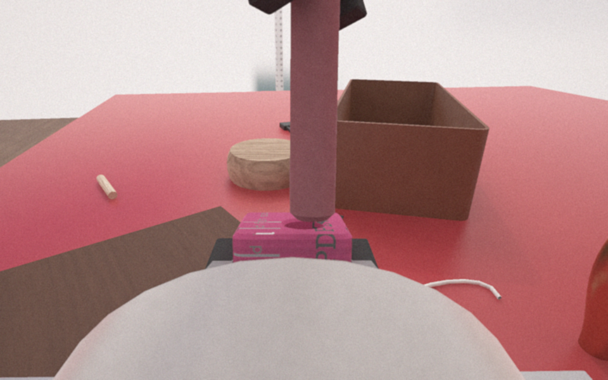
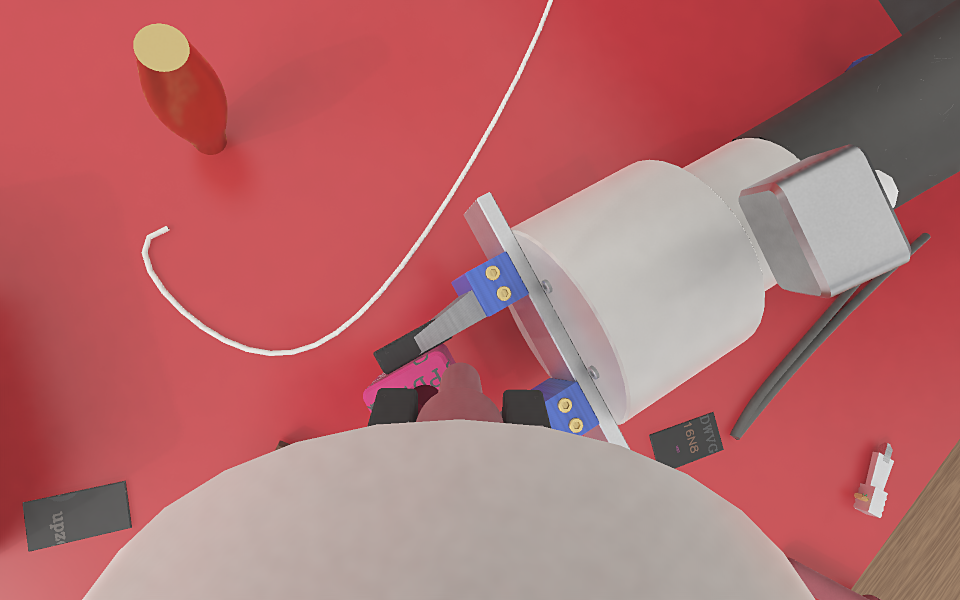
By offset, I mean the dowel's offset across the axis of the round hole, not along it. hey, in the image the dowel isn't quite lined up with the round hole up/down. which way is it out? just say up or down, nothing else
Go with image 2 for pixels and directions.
up
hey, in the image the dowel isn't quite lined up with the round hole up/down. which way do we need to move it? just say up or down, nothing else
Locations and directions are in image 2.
down
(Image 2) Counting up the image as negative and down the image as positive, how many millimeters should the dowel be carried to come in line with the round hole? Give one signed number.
+8 mm
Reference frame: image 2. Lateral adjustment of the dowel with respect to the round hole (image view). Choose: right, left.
Left
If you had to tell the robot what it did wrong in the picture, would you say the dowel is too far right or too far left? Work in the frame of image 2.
I'd say it's too far right.
